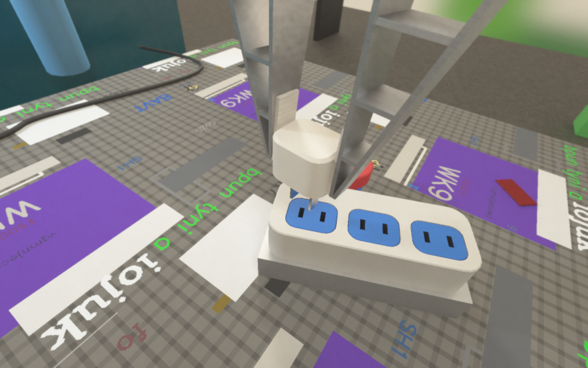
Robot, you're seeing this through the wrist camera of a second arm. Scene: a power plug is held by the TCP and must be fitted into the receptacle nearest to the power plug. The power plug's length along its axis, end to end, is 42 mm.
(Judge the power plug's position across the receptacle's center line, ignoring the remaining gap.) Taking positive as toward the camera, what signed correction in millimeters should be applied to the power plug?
-3 mm
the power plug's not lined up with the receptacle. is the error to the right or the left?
to the left
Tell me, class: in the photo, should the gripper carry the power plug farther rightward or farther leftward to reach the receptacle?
It should carry it farther rightward.
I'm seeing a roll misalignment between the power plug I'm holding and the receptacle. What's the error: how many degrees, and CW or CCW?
28° CW
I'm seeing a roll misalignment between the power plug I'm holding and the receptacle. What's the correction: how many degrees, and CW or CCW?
28° CCW
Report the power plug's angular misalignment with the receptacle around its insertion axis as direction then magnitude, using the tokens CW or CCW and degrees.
CW 28
